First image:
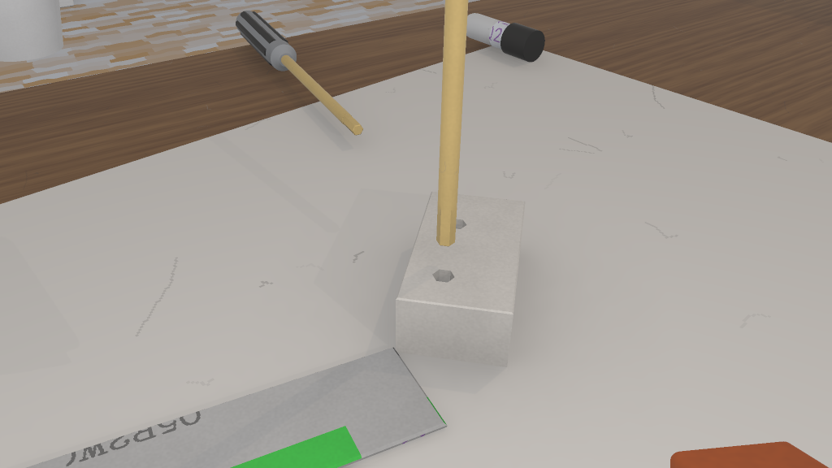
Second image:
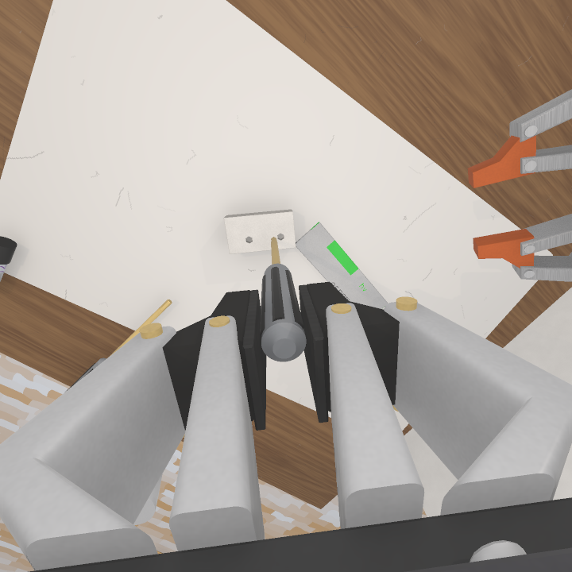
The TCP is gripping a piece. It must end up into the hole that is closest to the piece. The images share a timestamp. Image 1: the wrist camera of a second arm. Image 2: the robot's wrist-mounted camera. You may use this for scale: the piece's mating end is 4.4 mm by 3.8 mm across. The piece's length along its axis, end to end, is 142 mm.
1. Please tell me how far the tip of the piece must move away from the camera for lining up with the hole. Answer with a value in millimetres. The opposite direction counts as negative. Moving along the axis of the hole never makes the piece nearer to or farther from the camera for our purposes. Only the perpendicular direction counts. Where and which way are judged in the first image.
-5.1

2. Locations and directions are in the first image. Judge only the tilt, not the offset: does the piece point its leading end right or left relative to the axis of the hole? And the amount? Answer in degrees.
0°

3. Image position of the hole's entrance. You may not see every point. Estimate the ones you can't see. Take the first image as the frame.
[443, 275]

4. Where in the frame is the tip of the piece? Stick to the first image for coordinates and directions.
[445, 242]

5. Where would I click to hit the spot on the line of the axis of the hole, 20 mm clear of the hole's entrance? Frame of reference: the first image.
[446, 202]

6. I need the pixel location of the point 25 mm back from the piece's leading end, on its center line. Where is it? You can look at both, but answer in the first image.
[450, 146]

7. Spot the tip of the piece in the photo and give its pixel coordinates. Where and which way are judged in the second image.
[273, 239]

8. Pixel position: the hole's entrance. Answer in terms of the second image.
[280, 236]

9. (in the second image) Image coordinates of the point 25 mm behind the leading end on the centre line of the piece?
[274, 247]

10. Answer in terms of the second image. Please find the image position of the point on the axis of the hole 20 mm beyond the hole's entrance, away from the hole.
[281, 242]

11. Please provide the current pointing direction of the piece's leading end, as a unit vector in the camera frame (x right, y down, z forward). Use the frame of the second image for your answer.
[-0.07, -0.35, 0.94]

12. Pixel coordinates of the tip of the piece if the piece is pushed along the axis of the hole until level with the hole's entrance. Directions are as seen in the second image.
[273, 238]

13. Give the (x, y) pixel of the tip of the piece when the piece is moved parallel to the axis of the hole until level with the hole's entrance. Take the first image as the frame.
[444, 262]

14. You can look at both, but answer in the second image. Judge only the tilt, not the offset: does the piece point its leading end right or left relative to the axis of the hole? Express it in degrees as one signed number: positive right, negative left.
0
